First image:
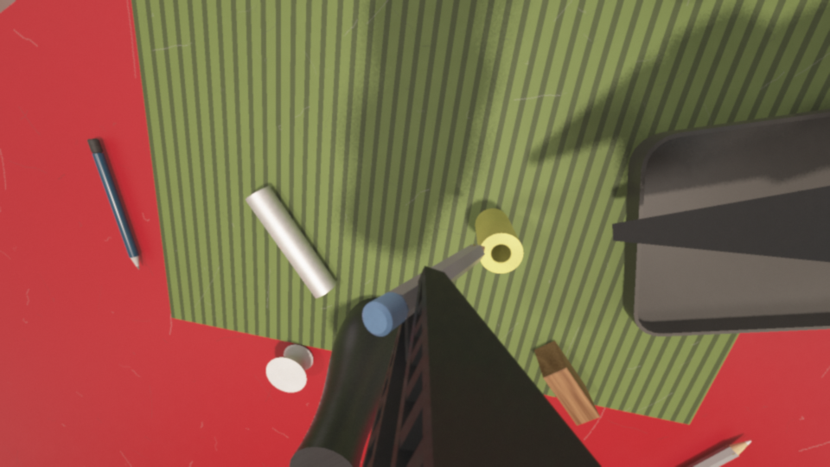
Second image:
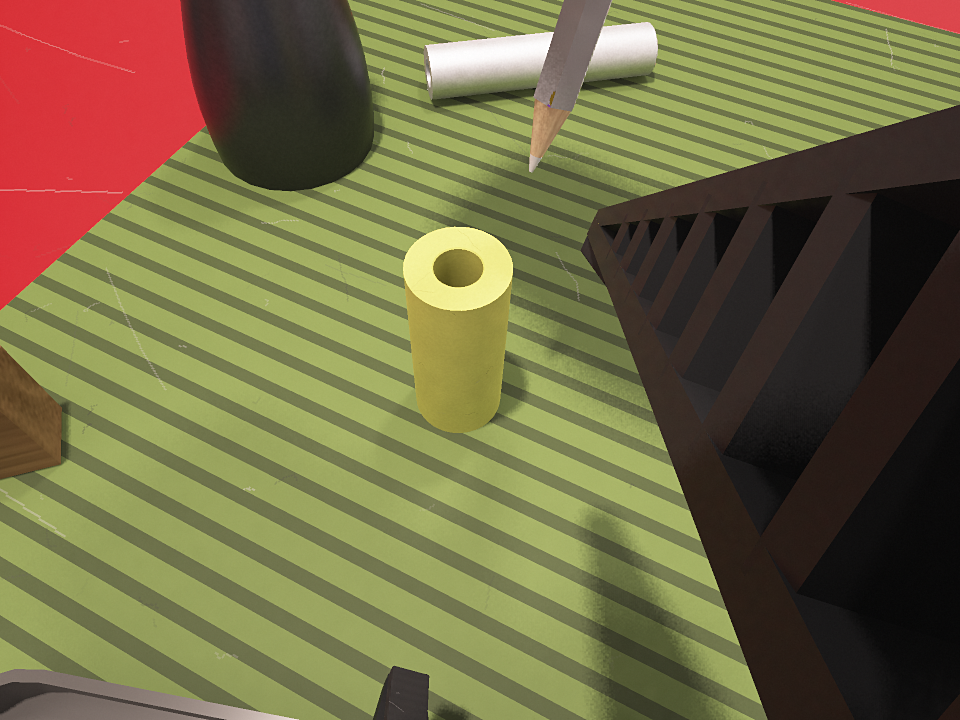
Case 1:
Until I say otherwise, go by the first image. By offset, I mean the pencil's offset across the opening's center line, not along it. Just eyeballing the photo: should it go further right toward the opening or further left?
It should go further right.
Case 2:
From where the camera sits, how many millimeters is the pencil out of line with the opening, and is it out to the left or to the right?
8 mm, to the left
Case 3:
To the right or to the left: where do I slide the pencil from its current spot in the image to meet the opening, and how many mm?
To the right, 8 mm
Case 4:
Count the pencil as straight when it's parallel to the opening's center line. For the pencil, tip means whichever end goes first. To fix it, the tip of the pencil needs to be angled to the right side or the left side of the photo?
It needs to be angled to the left side.
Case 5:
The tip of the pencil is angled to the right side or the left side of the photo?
It is angled to the right side.
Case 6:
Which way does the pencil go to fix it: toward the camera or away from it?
Away from the camera, 15 mm.
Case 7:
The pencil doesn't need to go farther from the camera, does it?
Yes, it does.
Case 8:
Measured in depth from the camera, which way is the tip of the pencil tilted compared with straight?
Away from the camera
